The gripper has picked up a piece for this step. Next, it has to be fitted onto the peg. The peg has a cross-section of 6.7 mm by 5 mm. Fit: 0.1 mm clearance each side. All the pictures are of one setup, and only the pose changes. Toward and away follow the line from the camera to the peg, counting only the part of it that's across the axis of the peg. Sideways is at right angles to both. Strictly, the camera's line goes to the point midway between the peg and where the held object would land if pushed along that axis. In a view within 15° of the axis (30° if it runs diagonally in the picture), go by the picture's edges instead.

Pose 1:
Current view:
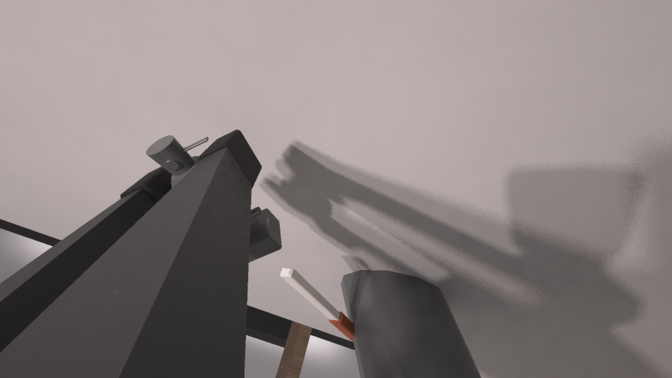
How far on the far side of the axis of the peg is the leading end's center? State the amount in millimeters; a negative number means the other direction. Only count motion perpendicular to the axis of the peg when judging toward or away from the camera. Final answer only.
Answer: -1
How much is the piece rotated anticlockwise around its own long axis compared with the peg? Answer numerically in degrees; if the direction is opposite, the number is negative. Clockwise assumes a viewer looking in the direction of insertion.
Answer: 26
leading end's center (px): (263, 241)
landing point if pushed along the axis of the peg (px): (290, 267)

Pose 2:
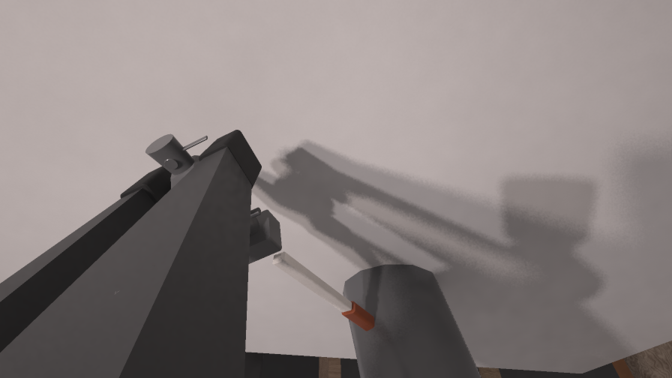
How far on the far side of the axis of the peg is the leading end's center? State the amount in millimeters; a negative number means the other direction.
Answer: 1
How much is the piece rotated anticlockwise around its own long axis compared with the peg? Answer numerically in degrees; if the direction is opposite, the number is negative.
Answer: 10
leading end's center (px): (263, 243)
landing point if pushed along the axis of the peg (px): (277, 253)

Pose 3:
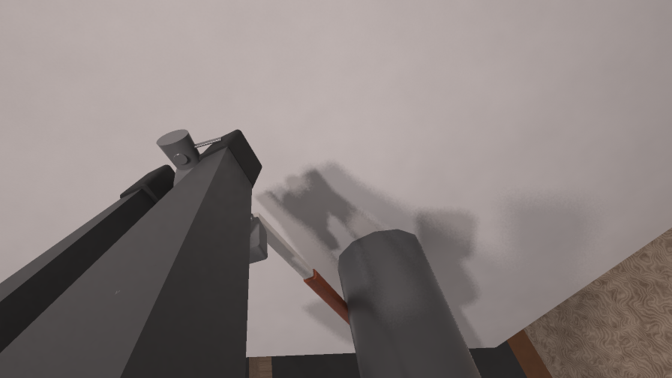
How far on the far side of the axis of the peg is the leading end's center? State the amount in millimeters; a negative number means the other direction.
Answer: -17
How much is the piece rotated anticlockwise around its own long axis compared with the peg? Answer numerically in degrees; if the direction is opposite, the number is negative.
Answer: 0
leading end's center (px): (247, 249)
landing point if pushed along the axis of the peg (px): (250, 251)

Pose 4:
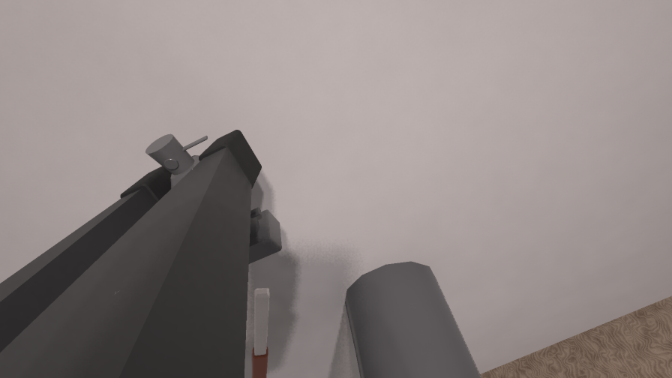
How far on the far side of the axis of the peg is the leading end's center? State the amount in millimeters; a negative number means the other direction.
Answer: 8
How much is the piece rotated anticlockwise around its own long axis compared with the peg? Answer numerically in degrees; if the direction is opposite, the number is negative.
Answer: 0
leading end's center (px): (263, 243)
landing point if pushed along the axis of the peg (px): (262, 276)
